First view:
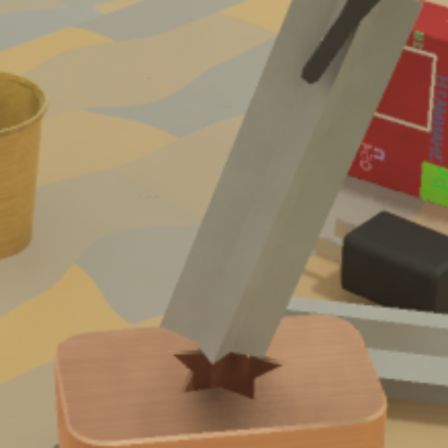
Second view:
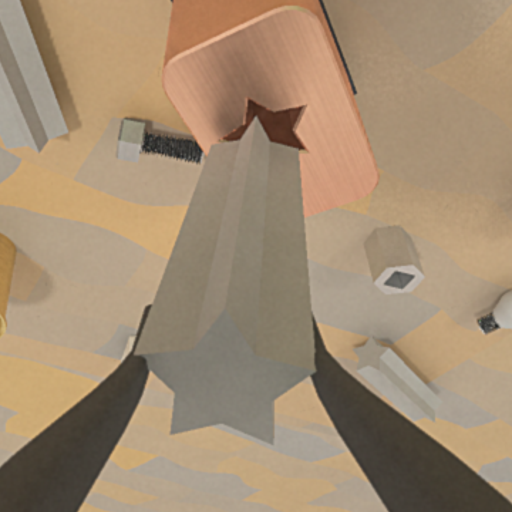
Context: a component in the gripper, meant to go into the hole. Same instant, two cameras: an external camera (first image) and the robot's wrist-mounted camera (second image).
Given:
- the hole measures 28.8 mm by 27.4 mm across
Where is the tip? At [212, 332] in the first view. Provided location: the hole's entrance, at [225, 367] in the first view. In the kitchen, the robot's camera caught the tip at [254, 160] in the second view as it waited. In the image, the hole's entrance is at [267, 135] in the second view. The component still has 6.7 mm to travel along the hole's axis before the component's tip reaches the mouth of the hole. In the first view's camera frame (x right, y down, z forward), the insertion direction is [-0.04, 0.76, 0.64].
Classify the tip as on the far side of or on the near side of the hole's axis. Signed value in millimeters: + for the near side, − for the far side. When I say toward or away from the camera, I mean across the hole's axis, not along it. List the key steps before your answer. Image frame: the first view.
The first view: tip at [212, 332], hole at [225, 367]
The second view: tip at [254, 160], hole at [267, 135]
Let g be the gap along the axis, d the offset away from the first view's camera, and s the offset to the right in the first view
s ≈ -3.6 mm
In the first view it looks 8.8 mm out along the axis: 0.83 g + 0.55 d = 8.8
In the second view it looks -5.1 mm across the axis (right is positive): -0.99 d - 0.15 s = -5.1
Solving: g = 6.8 mm, d = 5.7 mm
Answer: -5.7
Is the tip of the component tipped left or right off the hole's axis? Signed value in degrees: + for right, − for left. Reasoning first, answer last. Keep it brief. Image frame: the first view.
Tip at [212, 332]
50 mm back along its center line: [282, 166]
If it were straight, that would be at [213, 155]
The difference has a component of 70.0 px right
At about 4.18 px/mm, that's 70.0 / 4.18 = 16.7 mm
Its back end leans asin(16.7 / 50) = 20° that way, so its tip points left
Answer: -20
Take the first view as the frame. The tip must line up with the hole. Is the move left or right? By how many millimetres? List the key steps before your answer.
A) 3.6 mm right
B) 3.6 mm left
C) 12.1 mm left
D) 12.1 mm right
Tip at [212, 332], hole at [225, 367]
Gap along the axis ≈ 6.7 mm
Pushed straight in, it lands at [211, 354]
Its miss has a component of 13.9 px left
Scale that way ≈ 3.91 px/mm
Offset = 13.9 / 3.91 = 3.6 mm
Answer: A
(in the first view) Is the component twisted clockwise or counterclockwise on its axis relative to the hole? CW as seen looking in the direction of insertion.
Clockwise
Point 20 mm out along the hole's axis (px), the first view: [226, 300]
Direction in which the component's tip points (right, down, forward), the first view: [-0.37, 0.72, 0.58]
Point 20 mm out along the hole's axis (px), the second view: [271, 174]
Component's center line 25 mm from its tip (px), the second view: [249, 190]
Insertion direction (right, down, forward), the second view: [0.00, -0.69, 0.72]
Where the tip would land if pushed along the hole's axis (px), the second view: [253, 147]
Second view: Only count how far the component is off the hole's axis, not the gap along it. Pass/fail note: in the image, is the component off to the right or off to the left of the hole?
Off to the left
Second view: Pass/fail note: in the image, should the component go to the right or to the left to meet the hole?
To the right
